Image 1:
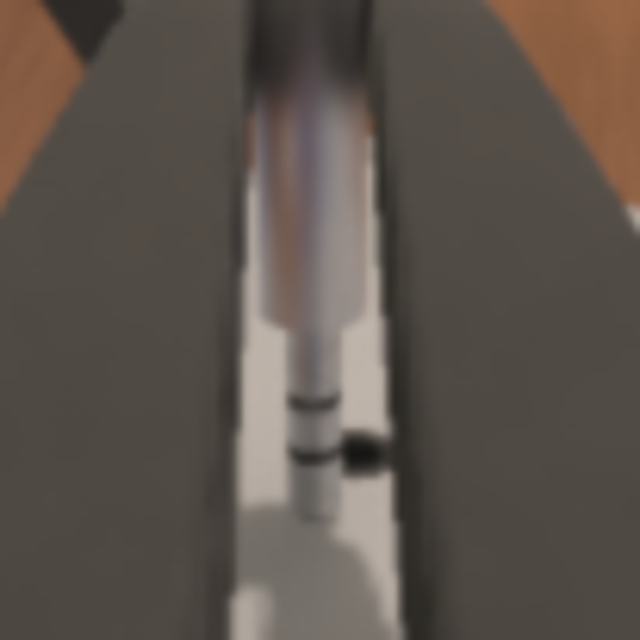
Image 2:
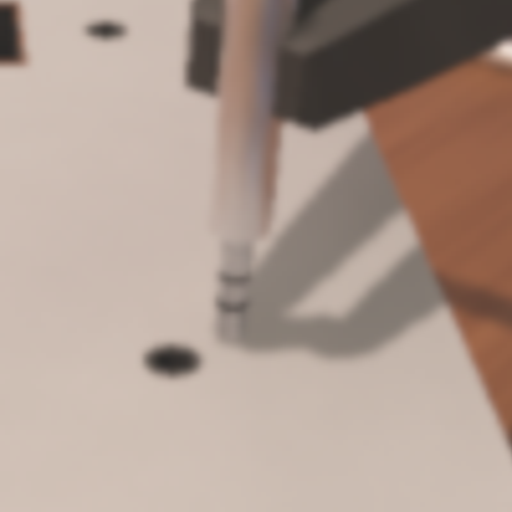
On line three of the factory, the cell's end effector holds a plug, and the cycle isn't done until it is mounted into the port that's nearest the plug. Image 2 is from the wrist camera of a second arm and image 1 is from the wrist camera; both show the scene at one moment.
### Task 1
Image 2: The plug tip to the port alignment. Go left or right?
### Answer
left

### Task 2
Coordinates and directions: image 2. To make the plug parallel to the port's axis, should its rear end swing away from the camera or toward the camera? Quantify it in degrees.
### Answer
away, 1.3 degrees

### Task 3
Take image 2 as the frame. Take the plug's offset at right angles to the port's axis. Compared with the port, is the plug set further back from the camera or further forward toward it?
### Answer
Further back

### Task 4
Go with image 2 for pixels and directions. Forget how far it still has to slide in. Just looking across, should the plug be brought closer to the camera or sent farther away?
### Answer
closer
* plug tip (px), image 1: (315, 512)
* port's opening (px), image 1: (352, 453)
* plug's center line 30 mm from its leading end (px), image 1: (310, 64)
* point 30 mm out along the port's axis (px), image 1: (370, 24)
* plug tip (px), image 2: (228, 335)
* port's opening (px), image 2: (172, 360)
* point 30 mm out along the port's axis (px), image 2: (180, 108)
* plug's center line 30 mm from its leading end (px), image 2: (252, 90)
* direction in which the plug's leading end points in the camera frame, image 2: [-0.09, 0.83, 0.55]
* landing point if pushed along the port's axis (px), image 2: (228, 336)
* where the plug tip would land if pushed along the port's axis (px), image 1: (314, 515)

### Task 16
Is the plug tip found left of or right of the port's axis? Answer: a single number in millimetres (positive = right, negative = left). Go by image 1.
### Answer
-2
